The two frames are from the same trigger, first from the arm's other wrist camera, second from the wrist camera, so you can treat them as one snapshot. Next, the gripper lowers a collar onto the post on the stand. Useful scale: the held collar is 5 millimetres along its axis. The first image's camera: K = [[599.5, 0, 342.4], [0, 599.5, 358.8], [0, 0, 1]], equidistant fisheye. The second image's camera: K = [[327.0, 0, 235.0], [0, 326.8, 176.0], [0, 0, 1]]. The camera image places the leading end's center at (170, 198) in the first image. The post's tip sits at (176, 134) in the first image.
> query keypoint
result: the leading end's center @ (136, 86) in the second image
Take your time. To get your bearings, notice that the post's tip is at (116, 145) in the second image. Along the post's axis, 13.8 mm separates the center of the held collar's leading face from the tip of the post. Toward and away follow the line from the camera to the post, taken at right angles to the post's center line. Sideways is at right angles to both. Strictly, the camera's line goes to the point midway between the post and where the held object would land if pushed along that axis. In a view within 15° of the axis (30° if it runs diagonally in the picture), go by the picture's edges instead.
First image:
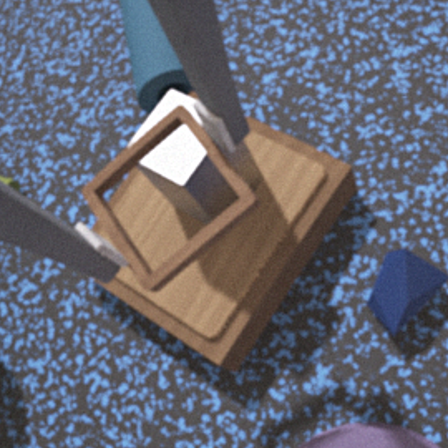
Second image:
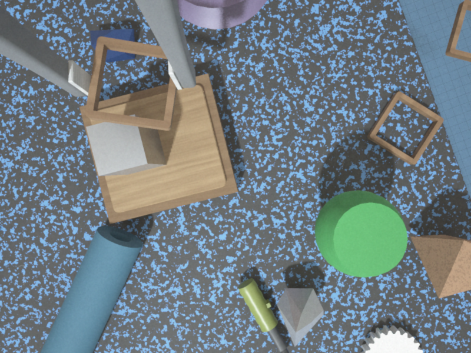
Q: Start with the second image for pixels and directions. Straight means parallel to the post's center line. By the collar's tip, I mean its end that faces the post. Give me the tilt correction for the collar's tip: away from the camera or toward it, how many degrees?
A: Toward the camera, 4°
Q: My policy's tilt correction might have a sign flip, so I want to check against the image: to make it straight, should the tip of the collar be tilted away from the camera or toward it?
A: The tip should be tilted toward the camera.
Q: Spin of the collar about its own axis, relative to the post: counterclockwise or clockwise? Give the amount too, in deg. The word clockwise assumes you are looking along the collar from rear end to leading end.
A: Clockwise, 21°
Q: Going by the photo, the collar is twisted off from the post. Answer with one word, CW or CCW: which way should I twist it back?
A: CCW
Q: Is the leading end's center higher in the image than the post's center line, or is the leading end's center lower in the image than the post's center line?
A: Higher
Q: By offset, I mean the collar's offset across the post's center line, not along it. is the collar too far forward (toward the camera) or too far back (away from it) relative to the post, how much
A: too far forward, 2.7 mm
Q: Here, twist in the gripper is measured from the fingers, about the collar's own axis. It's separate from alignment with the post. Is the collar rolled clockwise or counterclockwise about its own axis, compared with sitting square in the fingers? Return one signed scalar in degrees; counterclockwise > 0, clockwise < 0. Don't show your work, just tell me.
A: -11
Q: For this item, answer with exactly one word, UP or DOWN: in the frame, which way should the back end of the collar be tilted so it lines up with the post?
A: DOWN
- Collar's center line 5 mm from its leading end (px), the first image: (163, 193)
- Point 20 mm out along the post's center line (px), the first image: (150, 99)
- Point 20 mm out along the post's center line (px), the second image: (99, 141)
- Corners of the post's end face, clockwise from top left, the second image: (85, 126), (134, 114), (147, 163), (98, 176)
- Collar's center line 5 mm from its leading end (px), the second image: (134, 82)
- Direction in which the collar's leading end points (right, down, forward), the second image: [-0.11, 0.07, 0.99]
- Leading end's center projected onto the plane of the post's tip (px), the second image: (145, 93)
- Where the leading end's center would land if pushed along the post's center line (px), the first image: (189, 218)
